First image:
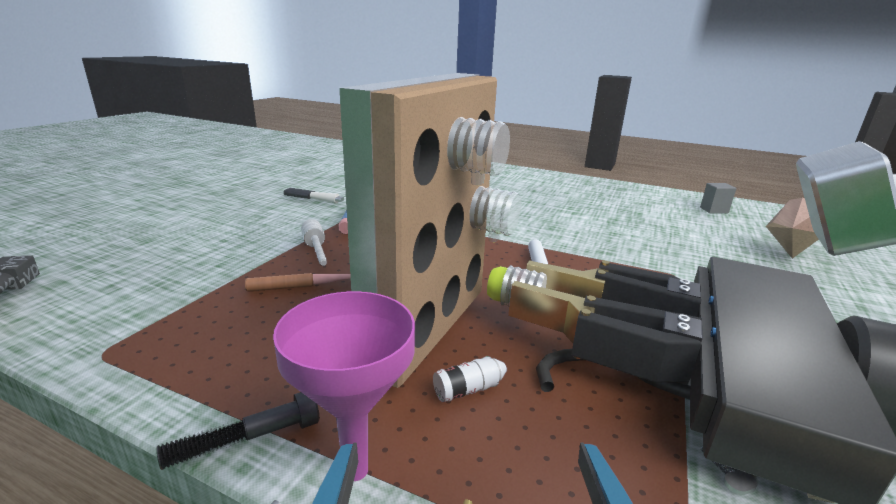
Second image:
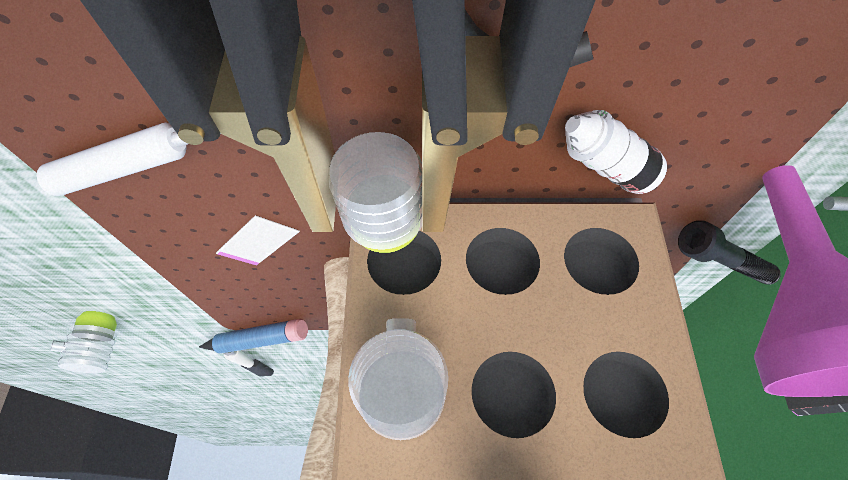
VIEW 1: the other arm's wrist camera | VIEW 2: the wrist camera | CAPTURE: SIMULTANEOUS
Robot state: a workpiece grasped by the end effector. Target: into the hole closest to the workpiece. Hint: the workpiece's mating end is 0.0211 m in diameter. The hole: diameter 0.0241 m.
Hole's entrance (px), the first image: (473, 272)
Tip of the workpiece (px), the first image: (491, 281)
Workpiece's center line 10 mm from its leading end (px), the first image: (506, 285)
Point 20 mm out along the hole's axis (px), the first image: (504, 280)
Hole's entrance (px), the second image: (404, 260)
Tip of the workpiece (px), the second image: (387, 228)
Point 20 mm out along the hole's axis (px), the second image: (401, 230)
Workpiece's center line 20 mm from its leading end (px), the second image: (379, 192)
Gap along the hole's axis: 10.2 mm
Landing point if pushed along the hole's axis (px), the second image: (389, 243)
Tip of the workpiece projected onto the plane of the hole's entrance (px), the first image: (476, 278)
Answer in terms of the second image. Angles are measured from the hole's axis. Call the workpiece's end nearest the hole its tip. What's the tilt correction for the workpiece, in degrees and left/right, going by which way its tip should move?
2° left
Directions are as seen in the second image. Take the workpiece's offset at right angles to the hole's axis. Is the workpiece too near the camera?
No
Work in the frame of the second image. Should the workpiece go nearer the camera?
Yes
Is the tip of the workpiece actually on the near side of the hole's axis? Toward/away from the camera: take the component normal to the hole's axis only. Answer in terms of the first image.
No
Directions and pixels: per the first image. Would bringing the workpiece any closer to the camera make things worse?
No
